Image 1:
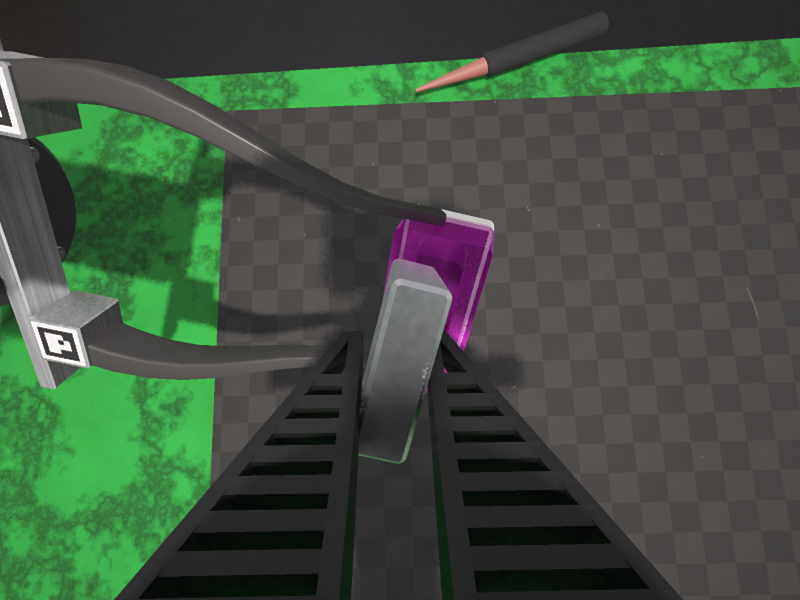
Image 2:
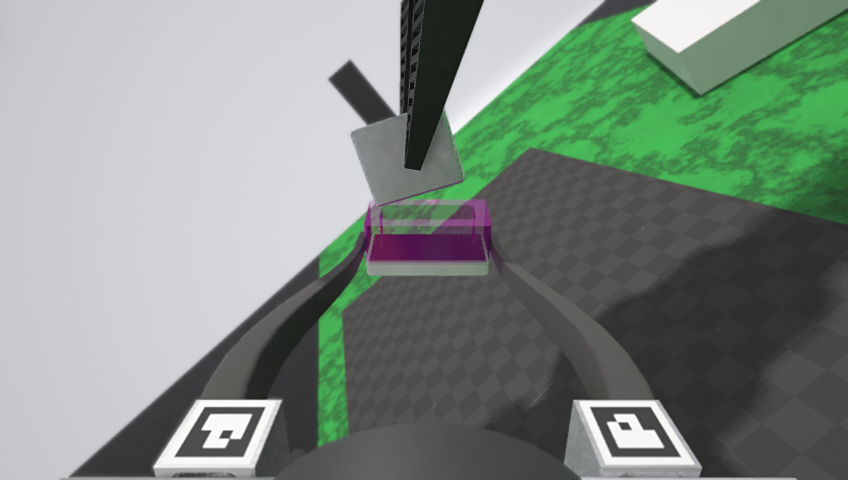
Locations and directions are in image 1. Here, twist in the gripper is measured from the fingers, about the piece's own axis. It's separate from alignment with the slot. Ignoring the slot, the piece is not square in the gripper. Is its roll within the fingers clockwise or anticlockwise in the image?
Clockwise
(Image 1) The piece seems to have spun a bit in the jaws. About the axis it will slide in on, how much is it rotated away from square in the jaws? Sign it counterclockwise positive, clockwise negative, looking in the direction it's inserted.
-15°
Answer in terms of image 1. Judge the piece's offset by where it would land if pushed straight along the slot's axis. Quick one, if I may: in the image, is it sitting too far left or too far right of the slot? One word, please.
left
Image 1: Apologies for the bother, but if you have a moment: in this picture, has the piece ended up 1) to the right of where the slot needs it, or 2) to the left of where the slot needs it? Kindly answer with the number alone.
2
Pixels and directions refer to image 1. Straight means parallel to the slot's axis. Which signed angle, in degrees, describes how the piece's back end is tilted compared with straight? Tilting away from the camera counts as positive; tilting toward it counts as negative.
-19°
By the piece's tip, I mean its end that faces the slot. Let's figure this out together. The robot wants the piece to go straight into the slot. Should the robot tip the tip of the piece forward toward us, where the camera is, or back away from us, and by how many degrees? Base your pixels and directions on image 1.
Forward toward us, 19 degrees.
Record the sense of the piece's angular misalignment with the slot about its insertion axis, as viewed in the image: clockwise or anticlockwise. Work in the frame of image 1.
clockwise
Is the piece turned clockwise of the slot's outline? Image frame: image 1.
Yes.
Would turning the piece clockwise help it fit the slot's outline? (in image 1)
No.
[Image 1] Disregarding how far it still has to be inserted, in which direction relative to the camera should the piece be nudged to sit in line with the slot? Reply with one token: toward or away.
away
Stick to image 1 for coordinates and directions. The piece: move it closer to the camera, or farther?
Farther
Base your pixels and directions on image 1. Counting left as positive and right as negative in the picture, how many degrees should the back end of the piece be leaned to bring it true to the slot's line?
8°
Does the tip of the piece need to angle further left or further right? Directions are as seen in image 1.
Further right
